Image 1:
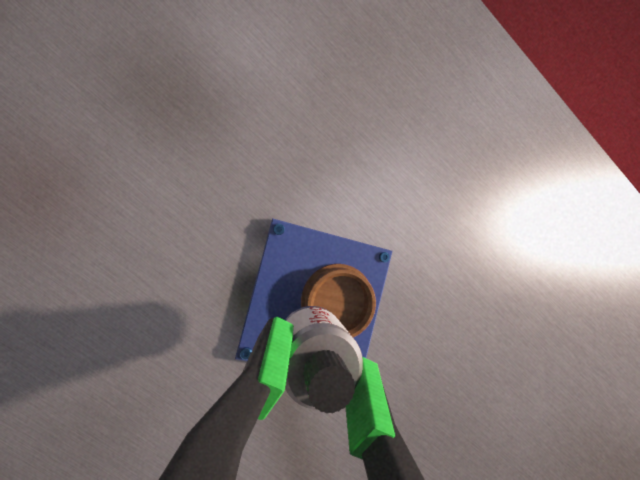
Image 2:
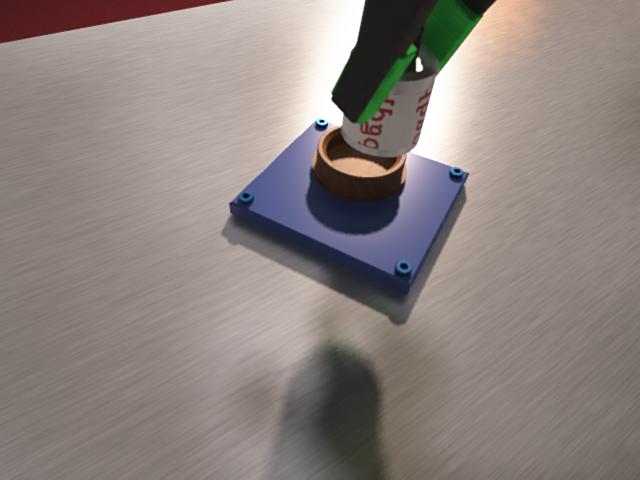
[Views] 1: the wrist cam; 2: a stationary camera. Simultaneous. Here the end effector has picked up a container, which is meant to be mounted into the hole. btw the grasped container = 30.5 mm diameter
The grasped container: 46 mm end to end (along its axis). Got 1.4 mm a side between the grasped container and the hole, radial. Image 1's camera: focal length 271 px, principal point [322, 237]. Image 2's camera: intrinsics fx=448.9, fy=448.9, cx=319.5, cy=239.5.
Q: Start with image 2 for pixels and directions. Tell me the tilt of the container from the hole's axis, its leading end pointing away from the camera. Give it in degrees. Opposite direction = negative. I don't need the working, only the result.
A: 0
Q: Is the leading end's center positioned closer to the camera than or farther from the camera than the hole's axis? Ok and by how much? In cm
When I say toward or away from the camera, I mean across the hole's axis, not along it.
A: 2.30 cm closer
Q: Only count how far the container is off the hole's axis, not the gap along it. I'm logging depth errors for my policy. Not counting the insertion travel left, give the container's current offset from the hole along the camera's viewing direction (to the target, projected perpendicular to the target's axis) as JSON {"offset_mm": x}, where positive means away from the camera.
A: {"offset_mm": -23.0}
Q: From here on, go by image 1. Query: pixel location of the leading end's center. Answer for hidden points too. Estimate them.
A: [310, 336]
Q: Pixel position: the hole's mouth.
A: [342, 305]
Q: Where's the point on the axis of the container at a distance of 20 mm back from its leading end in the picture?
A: [317, 354]
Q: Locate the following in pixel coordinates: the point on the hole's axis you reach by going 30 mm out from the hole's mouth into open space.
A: [359, 321]
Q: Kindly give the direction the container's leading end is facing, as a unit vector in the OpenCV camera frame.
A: [-0.20, -0.01, 0.98]
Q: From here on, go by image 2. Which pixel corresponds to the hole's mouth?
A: [362, 148]
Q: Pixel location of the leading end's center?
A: [379, 136]
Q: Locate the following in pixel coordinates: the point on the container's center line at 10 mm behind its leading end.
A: [383, 114]
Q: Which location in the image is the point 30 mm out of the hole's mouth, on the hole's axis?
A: [371, 89]
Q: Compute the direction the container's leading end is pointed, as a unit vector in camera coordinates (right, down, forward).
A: [-0.06, 0.67, 0.74]
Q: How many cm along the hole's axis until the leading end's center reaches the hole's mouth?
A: 2.34 cm
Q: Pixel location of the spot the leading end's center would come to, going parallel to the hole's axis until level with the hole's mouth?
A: [370, 182]
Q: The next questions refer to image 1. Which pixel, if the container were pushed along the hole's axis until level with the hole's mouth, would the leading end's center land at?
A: [303, 321]
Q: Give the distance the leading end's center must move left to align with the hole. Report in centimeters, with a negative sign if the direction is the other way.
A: -2.25
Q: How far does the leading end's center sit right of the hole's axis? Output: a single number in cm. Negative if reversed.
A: -2.25
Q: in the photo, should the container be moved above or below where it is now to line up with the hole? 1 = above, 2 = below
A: 1
